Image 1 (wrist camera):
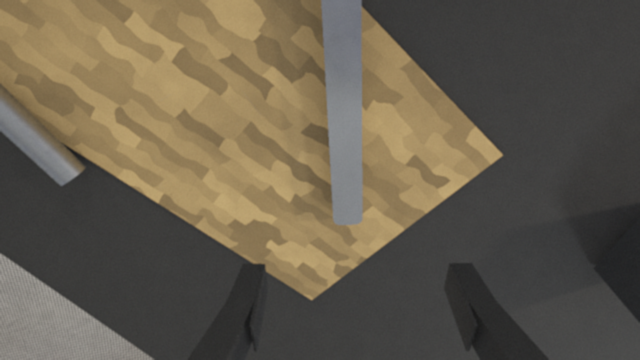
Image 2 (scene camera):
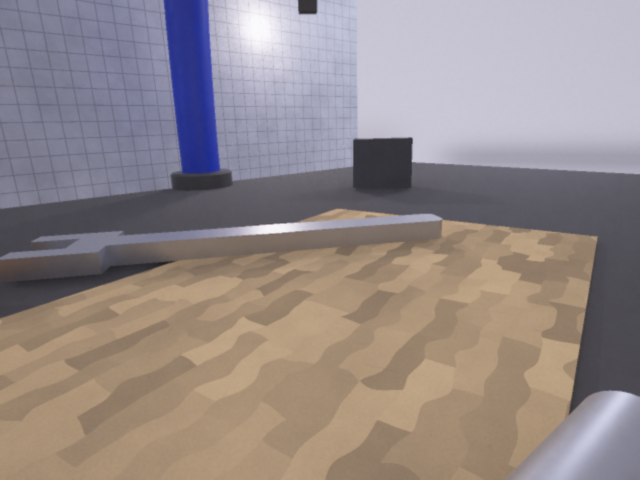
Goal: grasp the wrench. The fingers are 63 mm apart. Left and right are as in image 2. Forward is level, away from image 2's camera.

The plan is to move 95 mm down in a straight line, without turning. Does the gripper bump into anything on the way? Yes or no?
No
